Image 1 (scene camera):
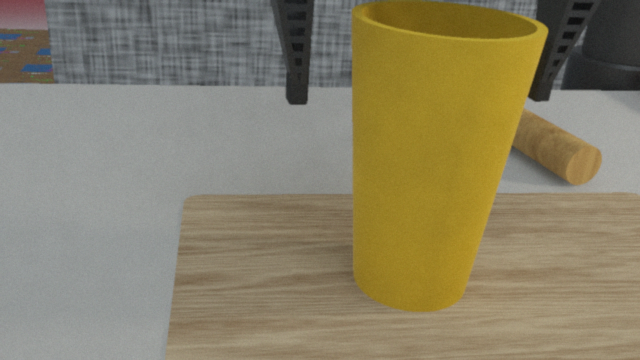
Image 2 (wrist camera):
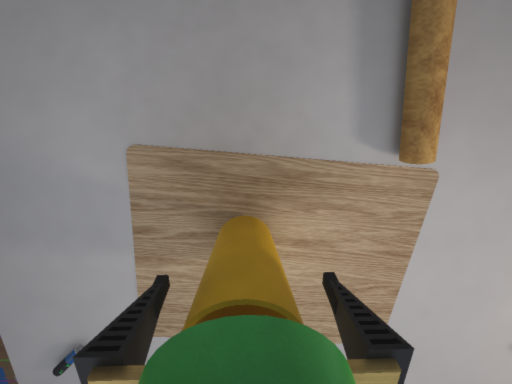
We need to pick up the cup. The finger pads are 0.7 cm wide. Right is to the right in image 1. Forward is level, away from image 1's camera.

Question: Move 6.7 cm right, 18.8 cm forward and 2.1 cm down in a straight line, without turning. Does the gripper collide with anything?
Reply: No
